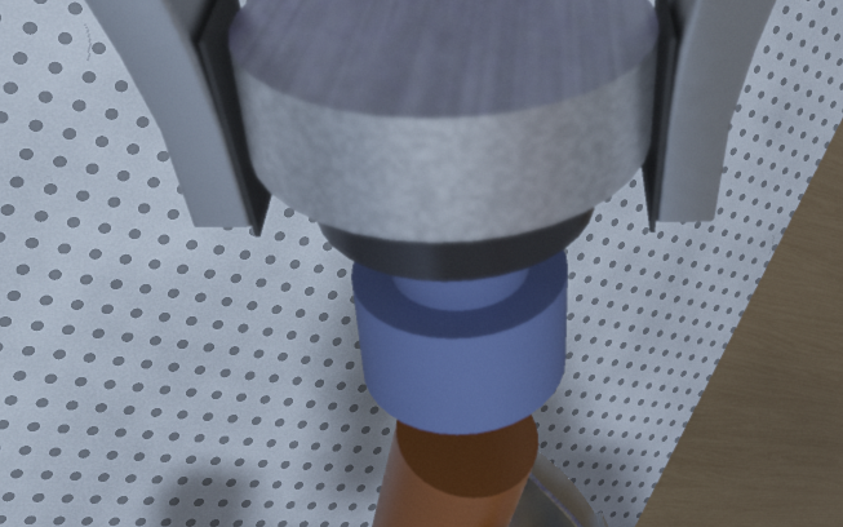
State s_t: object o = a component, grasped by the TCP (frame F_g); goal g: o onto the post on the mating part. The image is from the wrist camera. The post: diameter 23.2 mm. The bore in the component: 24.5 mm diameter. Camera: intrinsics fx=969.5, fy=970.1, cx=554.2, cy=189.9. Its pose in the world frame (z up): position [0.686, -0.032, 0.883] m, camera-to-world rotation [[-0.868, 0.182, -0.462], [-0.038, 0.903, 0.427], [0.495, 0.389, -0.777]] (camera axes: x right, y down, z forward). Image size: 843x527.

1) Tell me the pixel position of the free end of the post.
(468, 432)
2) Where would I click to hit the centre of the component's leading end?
(465, 359)
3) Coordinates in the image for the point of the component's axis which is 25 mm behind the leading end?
(458, 226)
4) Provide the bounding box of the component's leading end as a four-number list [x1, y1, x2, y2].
[363, 295, 564, 434]
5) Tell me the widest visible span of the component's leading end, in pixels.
202
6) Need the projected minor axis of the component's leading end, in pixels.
139
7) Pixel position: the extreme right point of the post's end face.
(537, 453)
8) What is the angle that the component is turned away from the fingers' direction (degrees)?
10
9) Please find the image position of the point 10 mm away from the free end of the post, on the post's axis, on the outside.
(480, 395)
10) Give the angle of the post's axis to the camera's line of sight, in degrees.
36
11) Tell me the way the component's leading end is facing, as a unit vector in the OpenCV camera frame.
[-0.01, 0.84, 0.55]
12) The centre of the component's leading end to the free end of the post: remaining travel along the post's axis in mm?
13.8 mm
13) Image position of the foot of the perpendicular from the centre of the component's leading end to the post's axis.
(485, 380)
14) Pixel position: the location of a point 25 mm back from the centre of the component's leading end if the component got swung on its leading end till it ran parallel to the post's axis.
(498, 246)
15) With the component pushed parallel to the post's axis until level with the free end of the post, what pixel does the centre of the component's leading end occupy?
(449, 412)
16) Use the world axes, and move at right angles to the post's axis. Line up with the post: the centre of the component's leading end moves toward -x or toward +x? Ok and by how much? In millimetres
1.3 mm -x
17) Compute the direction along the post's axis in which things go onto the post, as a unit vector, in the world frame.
[0.05, 0.94, -0.33]
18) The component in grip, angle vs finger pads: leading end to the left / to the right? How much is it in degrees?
1° left
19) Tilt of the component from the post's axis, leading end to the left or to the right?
Right
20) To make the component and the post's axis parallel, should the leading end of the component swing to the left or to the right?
Left
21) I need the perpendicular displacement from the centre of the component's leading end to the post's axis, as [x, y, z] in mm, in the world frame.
[-1.3, 1.6, 4.3]
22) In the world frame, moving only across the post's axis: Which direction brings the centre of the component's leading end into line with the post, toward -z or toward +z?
+z
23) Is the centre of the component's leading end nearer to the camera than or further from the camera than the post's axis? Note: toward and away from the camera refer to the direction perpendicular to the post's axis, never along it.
Further
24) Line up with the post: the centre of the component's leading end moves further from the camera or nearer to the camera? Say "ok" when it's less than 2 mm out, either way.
Nearer
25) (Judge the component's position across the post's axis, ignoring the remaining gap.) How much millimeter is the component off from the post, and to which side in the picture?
3.9 mm to the left
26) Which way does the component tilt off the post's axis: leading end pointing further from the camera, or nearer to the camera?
Nearer
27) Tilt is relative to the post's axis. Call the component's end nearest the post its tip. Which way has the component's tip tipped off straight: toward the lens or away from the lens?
Toward the lens, by 5°.
